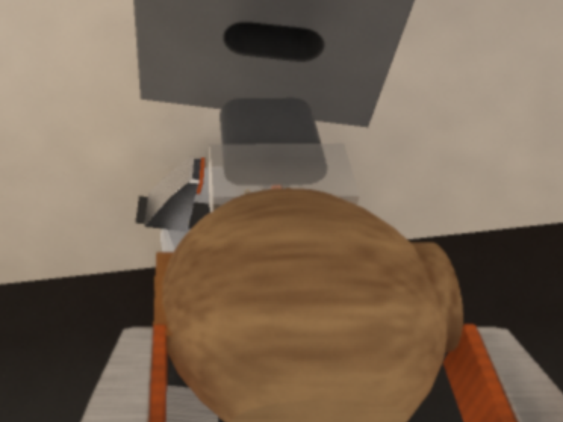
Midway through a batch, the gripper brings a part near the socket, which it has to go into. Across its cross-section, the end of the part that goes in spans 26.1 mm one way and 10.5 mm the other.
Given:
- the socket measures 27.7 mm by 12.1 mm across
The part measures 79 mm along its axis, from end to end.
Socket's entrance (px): [273, 42]
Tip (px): [265, 111]
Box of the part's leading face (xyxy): [221, 97, 309, 124]
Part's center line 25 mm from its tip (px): [277, 180]
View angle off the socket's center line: 42°
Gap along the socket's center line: 15.8 mm
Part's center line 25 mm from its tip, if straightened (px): [259, 186]
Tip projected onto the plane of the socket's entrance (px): [268, 71]
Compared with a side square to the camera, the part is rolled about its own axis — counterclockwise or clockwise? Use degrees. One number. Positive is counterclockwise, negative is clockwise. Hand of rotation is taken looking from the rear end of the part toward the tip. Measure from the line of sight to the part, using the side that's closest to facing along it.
-12
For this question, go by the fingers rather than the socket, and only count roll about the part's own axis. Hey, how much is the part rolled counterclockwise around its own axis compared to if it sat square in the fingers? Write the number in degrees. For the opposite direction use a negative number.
0
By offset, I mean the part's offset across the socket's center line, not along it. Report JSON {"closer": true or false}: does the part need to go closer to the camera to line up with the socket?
{"closer": true}
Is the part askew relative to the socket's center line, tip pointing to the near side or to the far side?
Far side
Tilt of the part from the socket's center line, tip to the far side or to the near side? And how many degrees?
Far side, 6°
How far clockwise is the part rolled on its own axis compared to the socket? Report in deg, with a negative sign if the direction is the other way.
-1
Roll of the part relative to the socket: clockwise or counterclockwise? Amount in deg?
Counterclockwise, 1°
